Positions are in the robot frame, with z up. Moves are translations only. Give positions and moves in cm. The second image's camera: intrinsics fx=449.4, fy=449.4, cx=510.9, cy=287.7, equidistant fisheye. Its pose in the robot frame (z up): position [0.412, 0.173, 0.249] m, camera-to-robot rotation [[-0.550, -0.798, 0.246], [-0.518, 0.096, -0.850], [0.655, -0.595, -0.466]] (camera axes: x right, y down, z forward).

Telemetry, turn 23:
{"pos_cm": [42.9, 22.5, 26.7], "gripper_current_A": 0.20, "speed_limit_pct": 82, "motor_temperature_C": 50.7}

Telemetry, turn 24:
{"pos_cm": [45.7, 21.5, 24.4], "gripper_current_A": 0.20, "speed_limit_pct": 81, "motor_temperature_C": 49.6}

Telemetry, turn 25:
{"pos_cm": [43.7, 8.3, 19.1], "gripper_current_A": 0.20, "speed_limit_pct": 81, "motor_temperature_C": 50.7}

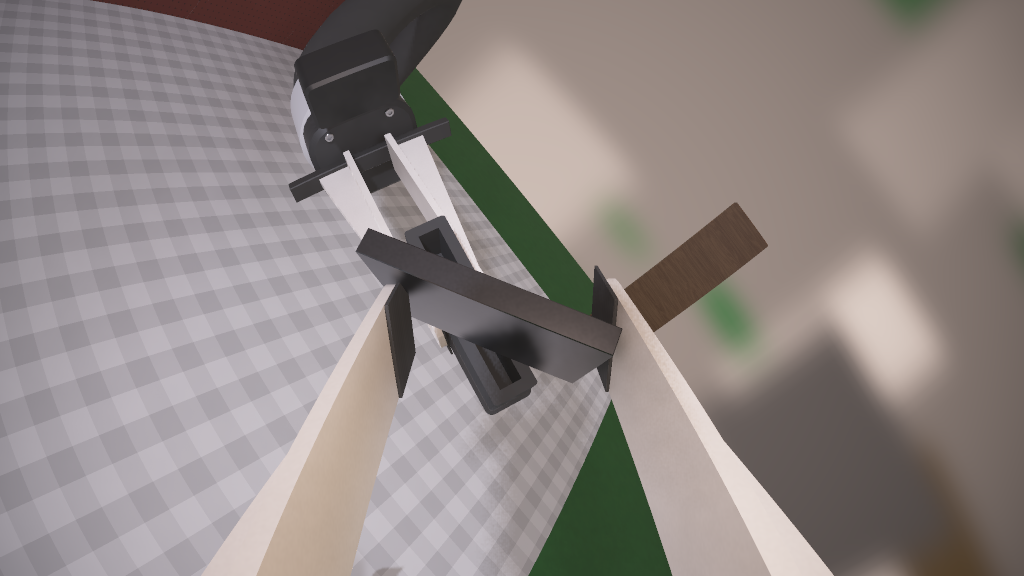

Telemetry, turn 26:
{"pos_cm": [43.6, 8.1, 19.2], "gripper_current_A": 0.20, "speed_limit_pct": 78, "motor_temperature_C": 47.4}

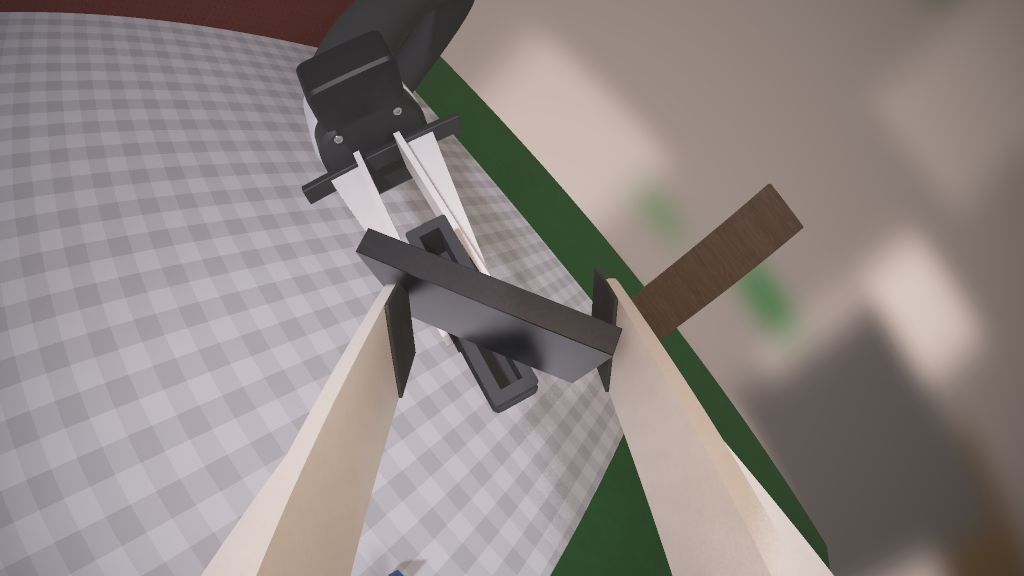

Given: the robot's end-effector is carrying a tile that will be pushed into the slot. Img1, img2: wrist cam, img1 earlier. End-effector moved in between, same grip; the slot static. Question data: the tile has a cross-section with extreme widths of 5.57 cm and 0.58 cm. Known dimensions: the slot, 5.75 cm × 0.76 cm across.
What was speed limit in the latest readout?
78%

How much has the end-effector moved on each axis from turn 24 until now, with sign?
[-2.1, -13.4, -5.2]

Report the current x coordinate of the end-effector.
43.6 cm
